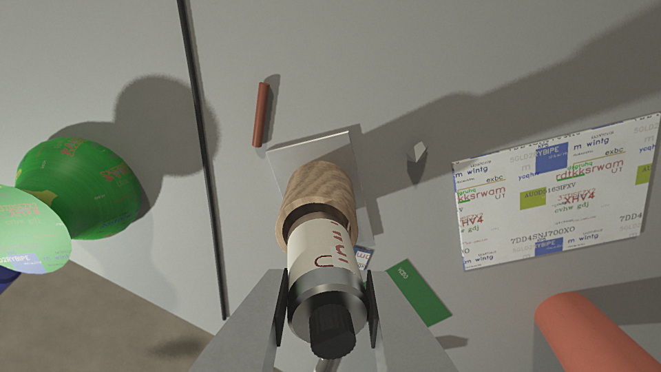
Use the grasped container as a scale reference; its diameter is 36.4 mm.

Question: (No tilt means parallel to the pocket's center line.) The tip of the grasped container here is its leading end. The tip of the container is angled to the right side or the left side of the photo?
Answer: It is angled to the left side.

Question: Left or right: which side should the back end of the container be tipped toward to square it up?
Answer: Left
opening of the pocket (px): [316, 233]
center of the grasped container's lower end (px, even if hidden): [317, 236]
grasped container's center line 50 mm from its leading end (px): [326, 297]
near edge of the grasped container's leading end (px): [319, 213]
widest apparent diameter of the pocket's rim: 69 px
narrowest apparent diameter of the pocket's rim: 58 px
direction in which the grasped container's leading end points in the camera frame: [-0.12, -0.43, 0.90]
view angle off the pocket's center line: 34 deg
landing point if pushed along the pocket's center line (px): [317, 234]
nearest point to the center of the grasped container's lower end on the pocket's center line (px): [316, 235]
